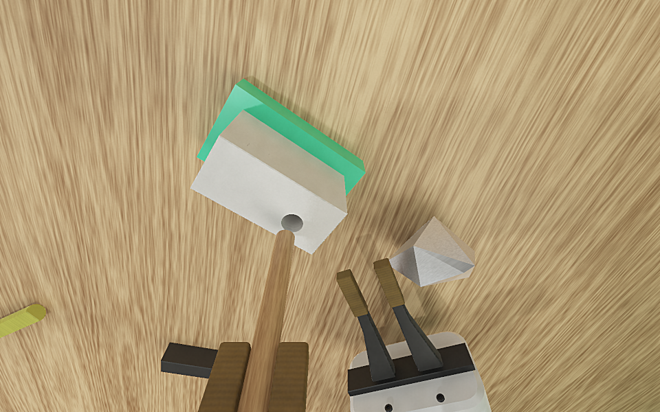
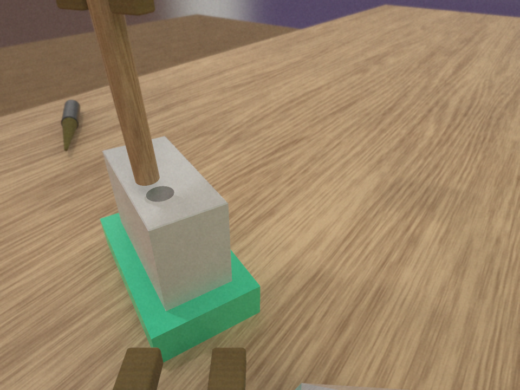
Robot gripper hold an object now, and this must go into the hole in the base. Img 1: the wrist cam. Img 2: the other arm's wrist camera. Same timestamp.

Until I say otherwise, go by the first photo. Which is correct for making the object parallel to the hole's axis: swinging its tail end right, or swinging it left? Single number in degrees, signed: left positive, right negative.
1

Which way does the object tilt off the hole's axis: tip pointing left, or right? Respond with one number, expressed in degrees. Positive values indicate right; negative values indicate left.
-1
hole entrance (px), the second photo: (160, 193)

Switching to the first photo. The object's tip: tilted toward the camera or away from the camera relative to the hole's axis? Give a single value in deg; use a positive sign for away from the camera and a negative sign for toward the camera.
-3

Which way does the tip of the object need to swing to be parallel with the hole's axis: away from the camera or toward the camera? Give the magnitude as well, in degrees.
away, 3°
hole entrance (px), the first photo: (292, 223)
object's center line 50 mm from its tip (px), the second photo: (110, 28)
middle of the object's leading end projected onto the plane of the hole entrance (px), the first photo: (287, 227)
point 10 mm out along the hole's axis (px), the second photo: (156, 170)
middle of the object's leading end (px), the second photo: (147, 178)
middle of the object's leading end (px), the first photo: (285, 237)
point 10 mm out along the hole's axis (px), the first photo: (289, 236)
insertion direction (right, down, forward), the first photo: [0.00, -0.51, 0.86]

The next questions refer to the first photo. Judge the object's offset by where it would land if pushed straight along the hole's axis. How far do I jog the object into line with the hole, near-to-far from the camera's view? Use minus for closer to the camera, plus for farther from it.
-3 mm

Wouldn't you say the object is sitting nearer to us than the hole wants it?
No
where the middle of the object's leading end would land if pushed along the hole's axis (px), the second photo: (150, 195)
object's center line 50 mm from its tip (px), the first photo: (267, 336)
